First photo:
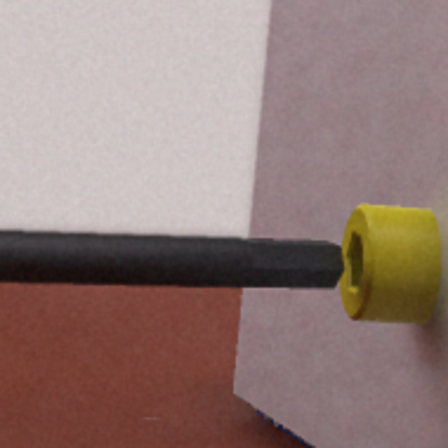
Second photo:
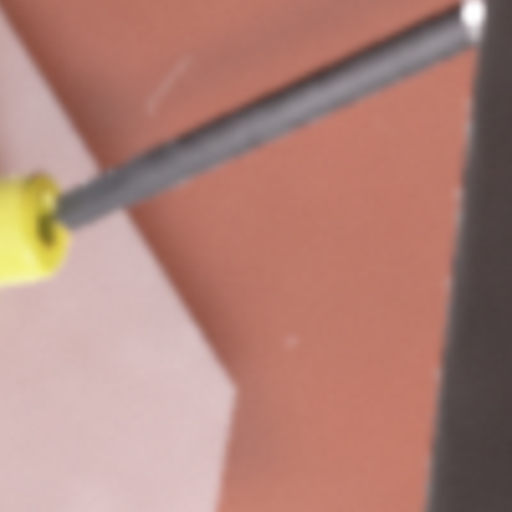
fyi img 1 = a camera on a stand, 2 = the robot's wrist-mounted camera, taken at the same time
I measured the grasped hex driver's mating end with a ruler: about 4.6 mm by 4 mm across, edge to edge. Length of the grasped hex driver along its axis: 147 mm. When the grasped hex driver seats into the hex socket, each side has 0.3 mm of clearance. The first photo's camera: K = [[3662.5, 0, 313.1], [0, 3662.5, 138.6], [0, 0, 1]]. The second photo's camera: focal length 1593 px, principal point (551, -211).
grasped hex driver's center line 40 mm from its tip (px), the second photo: (383, 63)
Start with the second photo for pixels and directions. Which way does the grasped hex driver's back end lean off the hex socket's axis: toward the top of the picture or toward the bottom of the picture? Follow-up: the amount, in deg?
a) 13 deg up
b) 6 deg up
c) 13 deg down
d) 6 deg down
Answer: a
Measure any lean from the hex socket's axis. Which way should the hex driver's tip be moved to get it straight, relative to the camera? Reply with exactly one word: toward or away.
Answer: toward
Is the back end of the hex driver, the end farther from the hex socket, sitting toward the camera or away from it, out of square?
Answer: Toward the camera
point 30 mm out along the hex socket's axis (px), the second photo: (328, 176)
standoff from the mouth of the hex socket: 2.1 mm
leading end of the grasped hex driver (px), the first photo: (332, 264)
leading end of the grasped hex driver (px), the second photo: (65, 213)
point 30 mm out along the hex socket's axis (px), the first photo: (25, 239)
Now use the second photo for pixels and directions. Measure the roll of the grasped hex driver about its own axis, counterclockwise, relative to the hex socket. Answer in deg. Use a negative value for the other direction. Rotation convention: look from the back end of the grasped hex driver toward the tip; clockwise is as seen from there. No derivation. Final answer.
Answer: -4
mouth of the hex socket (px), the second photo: (47, 222)
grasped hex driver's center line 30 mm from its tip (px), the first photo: (42, 256)
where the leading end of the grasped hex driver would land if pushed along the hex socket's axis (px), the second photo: (45, 216)
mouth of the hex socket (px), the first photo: (354, 262)
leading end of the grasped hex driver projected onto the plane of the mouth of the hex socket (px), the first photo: (355, 266)
